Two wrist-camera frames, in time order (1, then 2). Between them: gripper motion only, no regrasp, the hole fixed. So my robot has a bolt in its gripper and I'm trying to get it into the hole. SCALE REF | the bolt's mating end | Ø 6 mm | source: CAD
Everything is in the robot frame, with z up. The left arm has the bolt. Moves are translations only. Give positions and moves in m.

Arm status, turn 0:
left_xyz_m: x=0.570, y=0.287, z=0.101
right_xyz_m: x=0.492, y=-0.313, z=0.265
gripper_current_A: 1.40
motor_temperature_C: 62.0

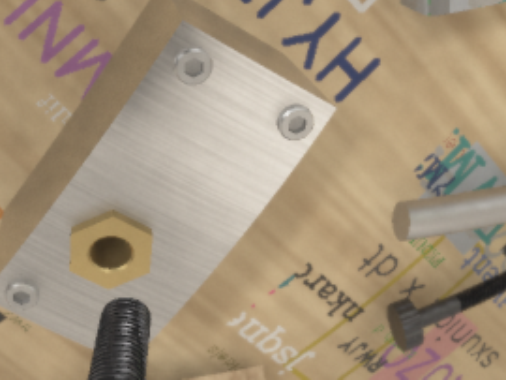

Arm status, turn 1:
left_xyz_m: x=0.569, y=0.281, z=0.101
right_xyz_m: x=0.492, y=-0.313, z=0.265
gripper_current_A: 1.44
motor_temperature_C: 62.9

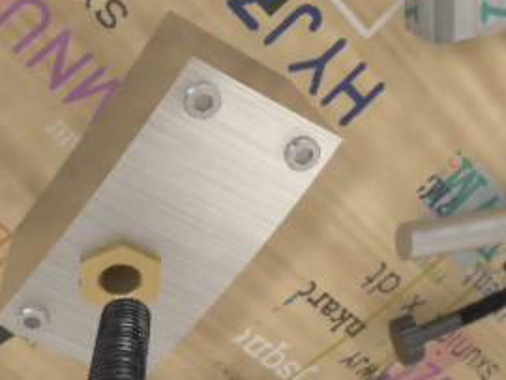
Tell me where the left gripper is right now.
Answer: x=0.569, y=0.281, z=0.101
